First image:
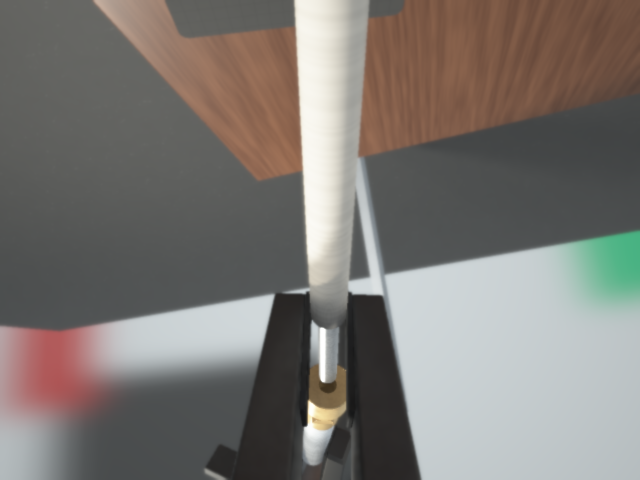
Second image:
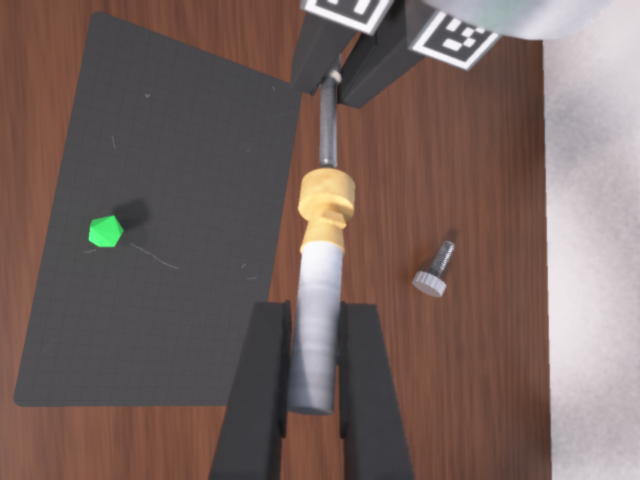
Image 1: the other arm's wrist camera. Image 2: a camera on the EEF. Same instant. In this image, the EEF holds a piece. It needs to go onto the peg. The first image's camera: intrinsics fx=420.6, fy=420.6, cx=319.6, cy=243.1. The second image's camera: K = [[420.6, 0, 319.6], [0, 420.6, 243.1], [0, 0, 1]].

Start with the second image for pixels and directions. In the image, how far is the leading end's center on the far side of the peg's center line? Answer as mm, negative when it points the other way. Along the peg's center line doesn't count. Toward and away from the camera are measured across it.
0
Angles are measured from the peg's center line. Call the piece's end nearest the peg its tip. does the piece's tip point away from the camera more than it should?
yes
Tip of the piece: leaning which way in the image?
Right
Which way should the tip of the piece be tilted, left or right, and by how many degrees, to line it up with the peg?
Left, 4 degrees
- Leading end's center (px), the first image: (327, 384)
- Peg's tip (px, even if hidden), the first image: (327, 375)
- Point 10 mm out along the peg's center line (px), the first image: (327, 389)
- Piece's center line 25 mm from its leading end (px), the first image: (320, 417)
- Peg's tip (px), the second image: (328, 167)
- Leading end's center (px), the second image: (328, 185)
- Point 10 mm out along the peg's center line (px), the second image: (328, 196)
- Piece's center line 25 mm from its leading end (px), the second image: (321, 263)
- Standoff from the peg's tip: 6 mm
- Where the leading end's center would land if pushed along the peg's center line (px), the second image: (328, 166)
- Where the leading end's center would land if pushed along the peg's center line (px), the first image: (327, 375)
